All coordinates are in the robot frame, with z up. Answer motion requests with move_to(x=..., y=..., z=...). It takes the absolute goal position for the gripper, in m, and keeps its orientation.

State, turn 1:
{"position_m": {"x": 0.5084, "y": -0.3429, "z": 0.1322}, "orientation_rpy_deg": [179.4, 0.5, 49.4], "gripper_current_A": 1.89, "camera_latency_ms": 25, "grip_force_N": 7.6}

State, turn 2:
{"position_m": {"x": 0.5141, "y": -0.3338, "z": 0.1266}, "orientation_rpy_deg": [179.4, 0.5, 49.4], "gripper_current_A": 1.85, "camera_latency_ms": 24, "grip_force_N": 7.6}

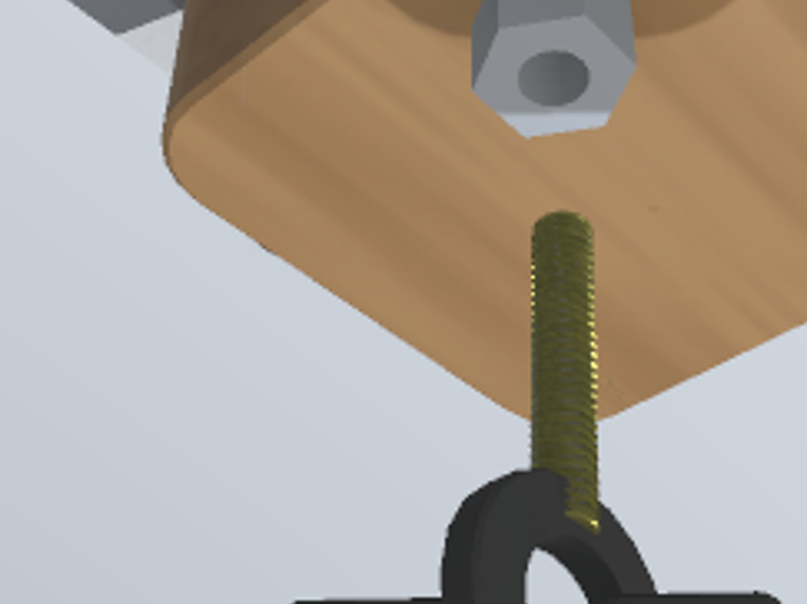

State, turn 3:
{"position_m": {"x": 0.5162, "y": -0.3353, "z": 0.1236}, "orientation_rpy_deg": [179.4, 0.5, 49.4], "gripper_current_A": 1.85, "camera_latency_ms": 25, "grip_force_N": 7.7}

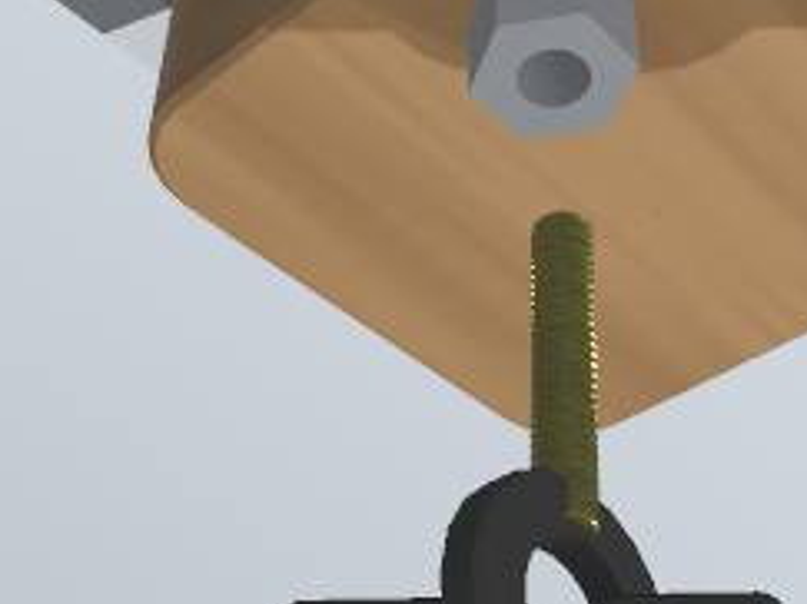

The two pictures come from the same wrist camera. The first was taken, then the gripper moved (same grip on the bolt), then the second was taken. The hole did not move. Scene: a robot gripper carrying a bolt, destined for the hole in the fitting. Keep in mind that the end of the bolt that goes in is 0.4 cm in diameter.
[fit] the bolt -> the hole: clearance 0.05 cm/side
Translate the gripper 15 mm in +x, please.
move_to(x=0.5312, y=-0.3353, z=0.1236)
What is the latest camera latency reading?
25 ms
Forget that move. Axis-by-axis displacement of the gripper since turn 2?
{"x": 0.0021, "y": -0.0015, "z": -0.0030}
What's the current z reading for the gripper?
0.1236
